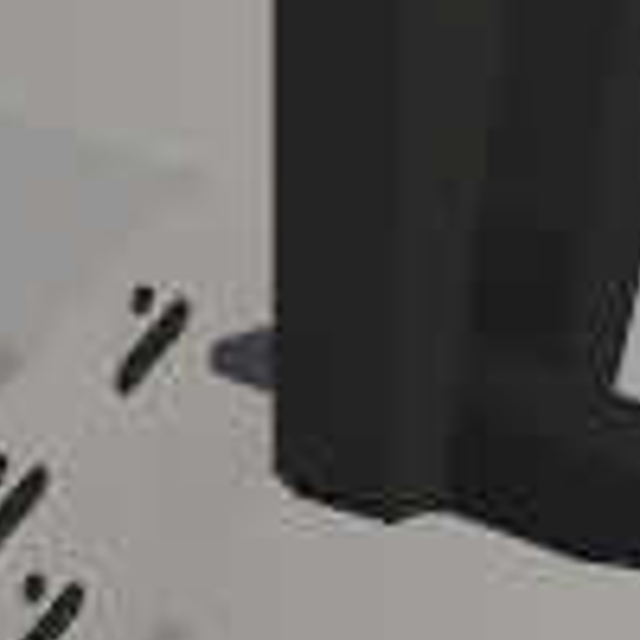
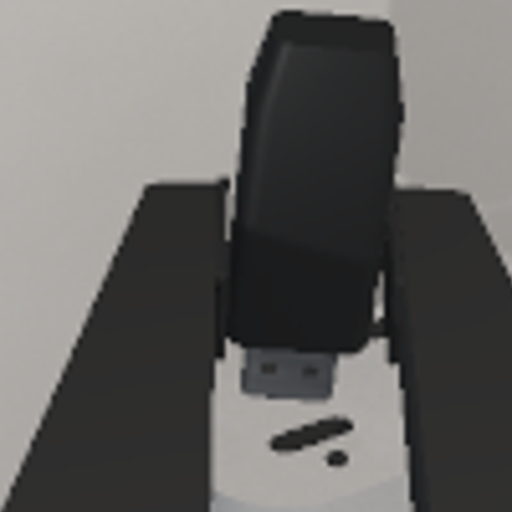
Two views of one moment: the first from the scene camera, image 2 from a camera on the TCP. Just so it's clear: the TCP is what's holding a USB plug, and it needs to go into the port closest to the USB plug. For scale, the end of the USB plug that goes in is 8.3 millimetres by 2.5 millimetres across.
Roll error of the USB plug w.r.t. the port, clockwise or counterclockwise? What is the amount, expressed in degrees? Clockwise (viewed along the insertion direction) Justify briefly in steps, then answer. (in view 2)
Across its tip, its midline runs from (239, 389) to (331, 396)
Matched to the port, that would run from (247, 404) to (323, 381)
So it's rolled about 32° clockwise
Answer: 32° clockwise

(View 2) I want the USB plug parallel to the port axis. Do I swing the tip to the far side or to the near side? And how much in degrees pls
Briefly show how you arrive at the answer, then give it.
If it were straight, the USB plug would be seen about 53° from end-on
It's seen about 55° from end-on
Its tail end leans 55 - 53 = 2° to the far side, so its tip points to the near side
Answer: 2° to the far side

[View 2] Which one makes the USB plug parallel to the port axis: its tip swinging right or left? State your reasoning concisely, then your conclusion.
Tip at (285, 392)
30 mm back along its center line: (325, 96)
If it were straight, that would be at (311, 99)
The difference has a component of 13.2 px right
At about 12.16 px/mm, that's 13.2 / 12.16 = 1.1 mm
Its tail end leans asin(1.1 / 30) = 2° that way, so its tip points left
Answer: Right

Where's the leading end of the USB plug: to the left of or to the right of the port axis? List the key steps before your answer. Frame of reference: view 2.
Tip at (285, 392), port at (311, 434)
Gap along the axis ≈ 5.2 mm
Pushed straight in, it lands at (281, 439)
Its miss has a component of 28.9 px left
Scale that way ≈ 11.07 px/mm
Offset = 28.9 / 11.07 = 2.6 mm
Answer: Left
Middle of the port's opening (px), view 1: (153, 345)
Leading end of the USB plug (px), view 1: (245, 347)
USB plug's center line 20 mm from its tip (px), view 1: (500, 440)
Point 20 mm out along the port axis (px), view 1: (413, 430)
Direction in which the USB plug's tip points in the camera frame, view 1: [-0.86, -0.32, 0.40]
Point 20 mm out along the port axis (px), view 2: (329, 249)
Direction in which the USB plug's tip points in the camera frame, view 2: [-0.12, 0.86, 0.49]
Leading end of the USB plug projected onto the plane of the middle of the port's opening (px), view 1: (178, 325)

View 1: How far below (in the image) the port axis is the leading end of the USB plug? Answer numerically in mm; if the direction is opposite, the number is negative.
-1.7

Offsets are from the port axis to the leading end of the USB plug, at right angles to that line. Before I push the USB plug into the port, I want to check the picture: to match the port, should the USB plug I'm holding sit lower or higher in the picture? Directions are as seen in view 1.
lower

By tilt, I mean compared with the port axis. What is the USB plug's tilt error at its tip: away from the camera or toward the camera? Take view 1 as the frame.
The tip is off by 2° away from the camera.

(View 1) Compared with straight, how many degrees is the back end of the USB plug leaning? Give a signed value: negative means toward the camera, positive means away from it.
-2°
